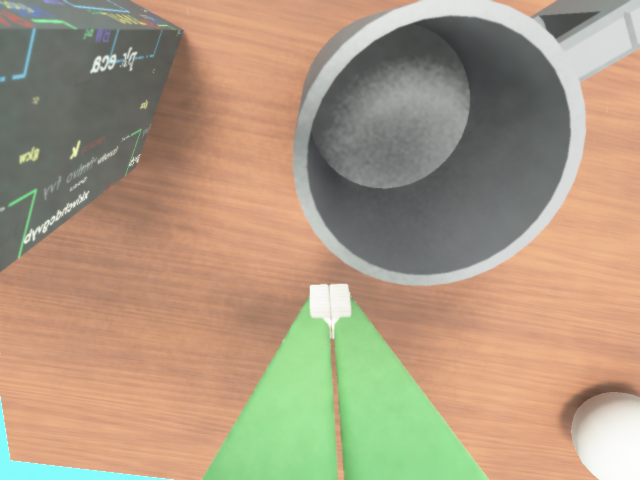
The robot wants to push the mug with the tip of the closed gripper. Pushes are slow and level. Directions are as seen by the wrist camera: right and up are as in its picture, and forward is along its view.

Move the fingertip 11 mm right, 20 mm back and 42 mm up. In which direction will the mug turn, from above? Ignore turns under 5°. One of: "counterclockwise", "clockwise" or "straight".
clockwise

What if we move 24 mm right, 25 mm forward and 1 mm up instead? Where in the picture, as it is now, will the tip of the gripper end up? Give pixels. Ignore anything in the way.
(384, 281)

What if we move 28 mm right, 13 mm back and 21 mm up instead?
(415, 234)
